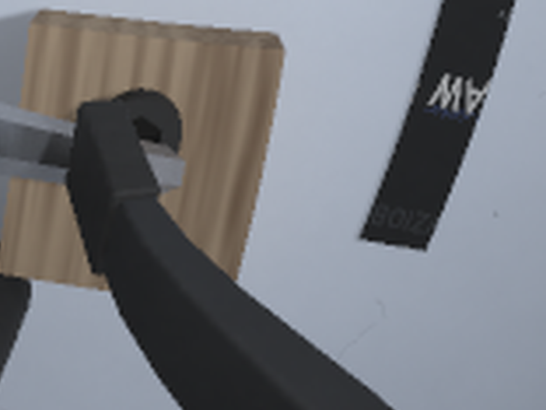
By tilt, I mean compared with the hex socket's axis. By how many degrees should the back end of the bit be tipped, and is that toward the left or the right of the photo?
24°, toward the right.
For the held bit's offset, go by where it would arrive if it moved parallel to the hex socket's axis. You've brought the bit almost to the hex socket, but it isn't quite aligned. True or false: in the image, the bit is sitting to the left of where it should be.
False
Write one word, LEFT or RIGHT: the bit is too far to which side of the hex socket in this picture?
RIGHT
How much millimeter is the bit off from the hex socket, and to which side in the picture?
6 mm to the right
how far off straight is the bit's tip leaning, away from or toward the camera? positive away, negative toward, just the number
+25°
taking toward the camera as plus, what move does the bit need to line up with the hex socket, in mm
+5 mm
